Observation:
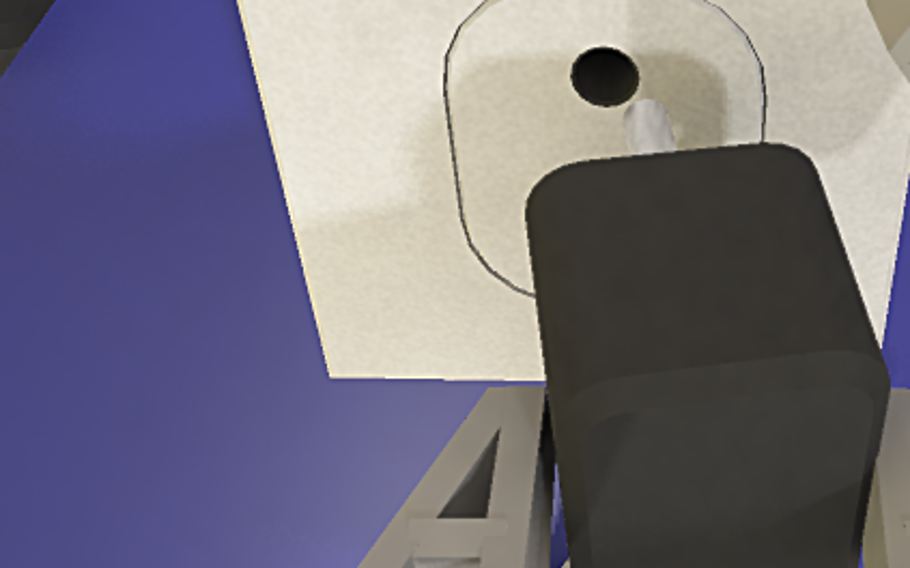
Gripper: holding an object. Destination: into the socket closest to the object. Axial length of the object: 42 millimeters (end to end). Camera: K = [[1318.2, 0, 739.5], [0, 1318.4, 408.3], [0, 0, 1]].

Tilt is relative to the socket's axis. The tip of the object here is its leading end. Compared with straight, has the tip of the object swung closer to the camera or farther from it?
closer
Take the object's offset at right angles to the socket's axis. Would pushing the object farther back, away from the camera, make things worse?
Yes
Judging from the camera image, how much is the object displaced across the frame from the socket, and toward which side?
4.1 mm toward the right
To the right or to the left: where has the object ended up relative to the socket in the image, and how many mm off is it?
To the right, 4.1 mm
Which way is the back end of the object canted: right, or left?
It's canted right.
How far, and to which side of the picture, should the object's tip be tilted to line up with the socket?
11° to the right
